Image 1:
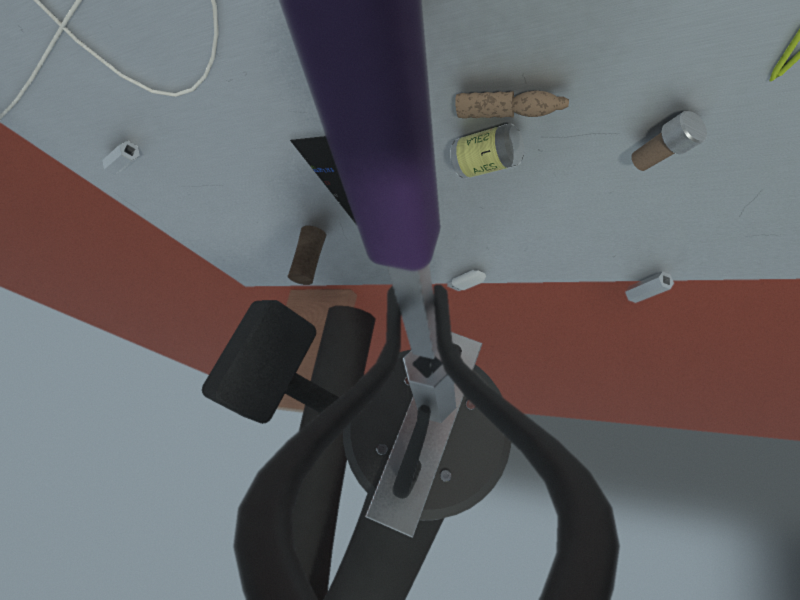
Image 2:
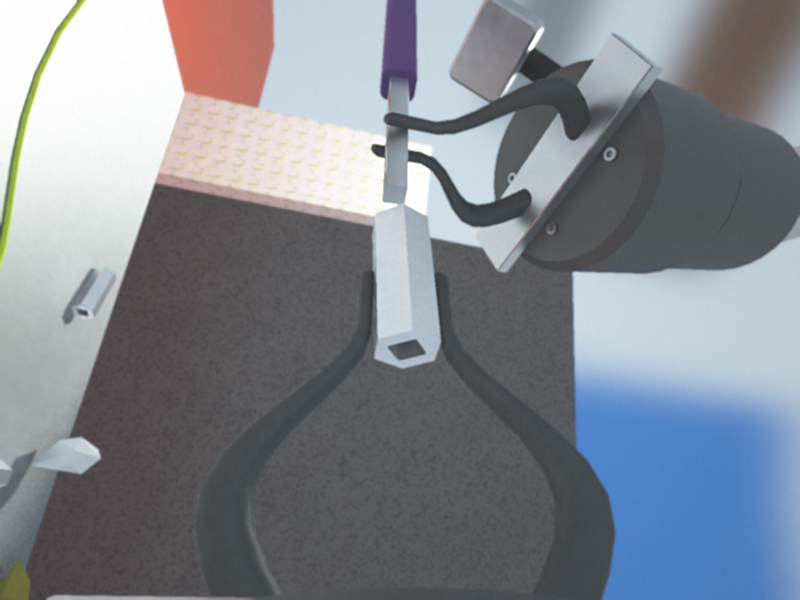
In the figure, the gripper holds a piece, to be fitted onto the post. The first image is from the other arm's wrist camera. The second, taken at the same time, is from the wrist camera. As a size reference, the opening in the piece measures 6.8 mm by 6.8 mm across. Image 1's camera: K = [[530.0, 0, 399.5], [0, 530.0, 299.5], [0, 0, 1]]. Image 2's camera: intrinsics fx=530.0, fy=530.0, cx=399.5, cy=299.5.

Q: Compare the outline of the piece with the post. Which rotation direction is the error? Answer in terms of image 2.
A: Counterclockwise
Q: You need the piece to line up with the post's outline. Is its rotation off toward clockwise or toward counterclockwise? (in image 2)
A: It's off toward counterclockwise.
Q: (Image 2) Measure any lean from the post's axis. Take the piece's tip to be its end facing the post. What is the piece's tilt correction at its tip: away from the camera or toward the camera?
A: The tip needs 1.9° away from the camera.
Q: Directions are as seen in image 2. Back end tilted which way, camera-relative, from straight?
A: Away from the camera.
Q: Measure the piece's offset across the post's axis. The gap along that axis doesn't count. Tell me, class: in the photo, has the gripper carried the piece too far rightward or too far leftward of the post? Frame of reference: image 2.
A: It has carried it too far rightward.
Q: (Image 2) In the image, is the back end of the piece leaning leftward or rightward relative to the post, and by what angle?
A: Rightward, 3.3°
